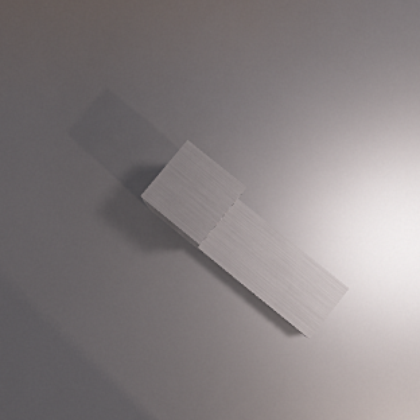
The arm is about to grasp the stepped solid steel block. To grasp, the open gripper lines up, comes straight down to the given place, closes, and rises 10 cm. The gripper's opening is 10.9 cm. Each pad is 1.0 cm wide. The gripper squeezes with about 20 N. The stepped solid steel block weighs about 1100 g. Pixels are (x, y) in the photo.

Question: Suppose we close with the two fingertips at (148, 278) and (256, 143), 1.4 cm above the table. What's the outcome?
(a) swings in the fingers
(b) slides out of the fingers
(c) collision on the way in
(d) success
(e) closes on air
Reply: d
